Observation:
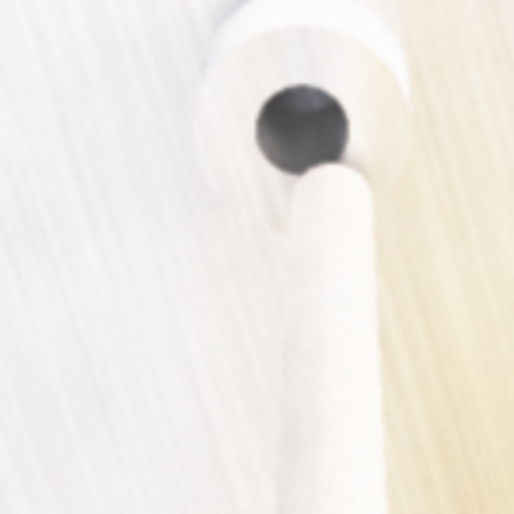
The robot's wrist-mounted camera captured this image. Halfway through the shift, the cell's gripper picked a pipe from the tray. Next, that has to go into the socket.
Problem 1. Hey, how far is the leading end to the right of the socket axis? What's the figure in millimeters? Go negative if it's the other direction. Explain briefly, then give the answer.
Leading end at [331, 202], socket at [302, 130]
Gap along the axis ≈ 2.2 mm
Pushed straight in, it lands at [331, 194]
Its miss has a component of 30.7 px right
Scale that way ≈ 11.98 px/mm
Offset = 30.7 / 11.98 = 2.6 mm
So: 2.6
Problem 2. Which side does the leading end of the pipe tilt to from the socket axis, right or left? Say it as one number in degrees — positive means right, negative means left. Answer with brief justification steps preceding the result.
Leading end at [331, 202]
50 mm back along its center line: [330, 457]
If it were straight, that would be at [330, 456]
The difference has a component of 0.6 px right
At about 15.88 px/mm, that's 0.6 / 15.88 = 0.0 mm
Its rear end leans asin(0.0 / 50) = 0° that way
So: 0
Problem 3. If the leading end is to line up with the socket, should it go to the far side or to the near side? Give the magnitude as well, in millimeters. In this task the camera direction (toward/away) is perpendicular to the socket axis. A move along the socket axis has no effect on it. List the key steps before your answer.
Leading end at [331, 202], socket at [302, 130]
Gap along the axis ≈ 2.2 mm
Pushed straight in, it lands at [331, 194]
Its miss has a component of 63.4 px to the far side
Scale that way ≈ 11.43 px/mm
Offset = 63.4 / 11.43 = 5.5 mm
So: 5.5 mm to the near side
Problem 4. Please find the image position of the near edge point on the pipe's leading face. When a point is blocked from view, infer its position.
[332, 164]
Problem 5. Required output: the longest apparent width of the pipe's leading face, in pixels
80
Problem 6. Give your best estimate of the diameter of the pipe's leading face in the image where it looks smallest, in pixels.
75
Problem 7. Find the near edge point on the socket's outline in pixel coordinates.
[303, 84]
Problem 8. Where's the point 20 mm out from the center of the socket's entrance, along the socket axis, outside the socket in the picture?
[298, 207]
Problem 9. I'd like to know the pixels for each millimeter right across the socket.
12.0
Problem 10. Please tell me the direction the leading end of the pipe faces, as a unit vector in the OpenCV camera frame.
[0.00, -0.25, 0.97]
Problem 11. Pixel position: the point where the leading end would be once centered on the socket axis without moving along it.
[301, 138]
